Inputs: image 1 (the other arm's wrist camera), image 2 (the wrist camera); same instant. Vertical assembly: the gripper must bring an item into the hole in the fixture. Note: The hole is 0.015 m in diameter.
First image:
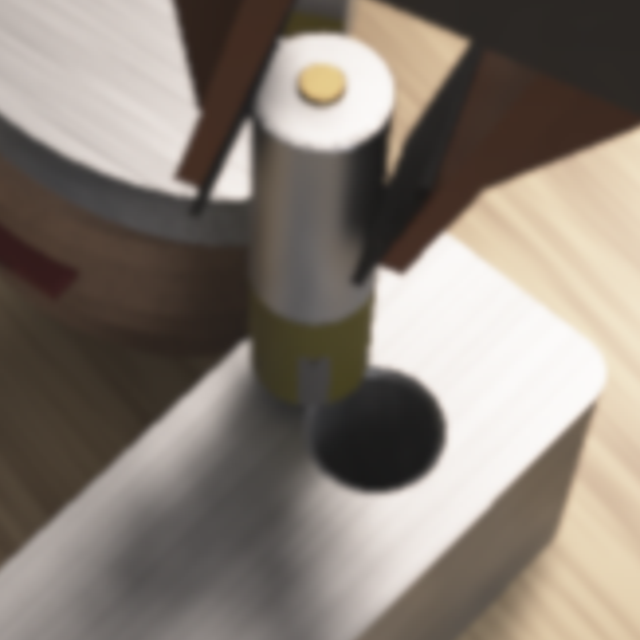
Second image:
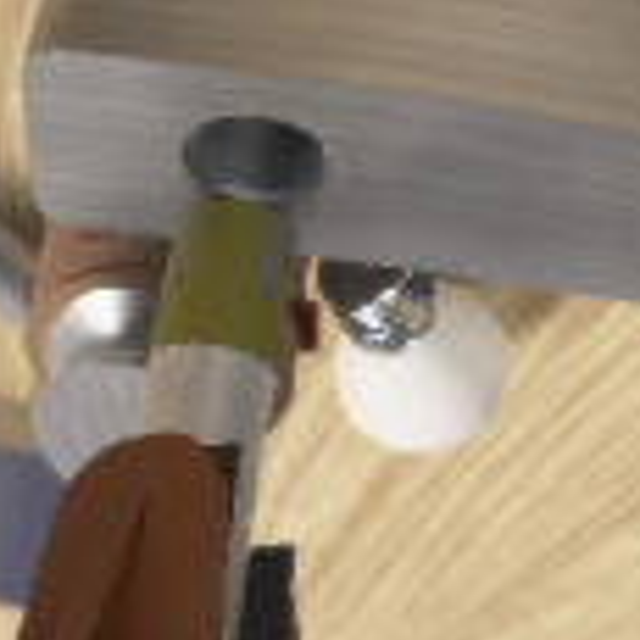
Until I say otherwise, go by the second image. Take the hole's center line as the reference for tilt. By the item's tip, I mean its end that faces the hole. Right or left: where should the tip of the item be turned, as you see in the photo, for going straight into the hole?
left

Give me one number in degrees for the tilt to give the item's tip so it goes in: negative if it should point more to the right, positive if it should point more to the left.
+2°

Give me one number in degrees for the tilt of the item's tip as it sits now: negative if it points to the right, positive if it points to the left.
-2°

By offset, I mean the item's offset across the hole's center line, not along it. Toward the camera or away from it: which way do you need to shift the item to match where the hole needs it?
Toward

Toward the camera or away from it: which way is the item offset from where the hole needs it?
Away

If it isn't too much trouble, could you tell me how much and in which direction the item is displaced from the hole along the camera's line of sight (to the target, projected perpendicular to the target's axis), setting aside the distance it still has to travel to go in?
12 mm away from the camera

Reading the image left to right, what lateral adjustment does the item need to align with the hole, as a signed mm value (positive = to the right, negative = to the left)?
+1 mm

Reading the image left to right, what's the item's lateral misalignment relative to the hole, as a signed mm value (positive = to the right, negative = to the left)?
-1 mm
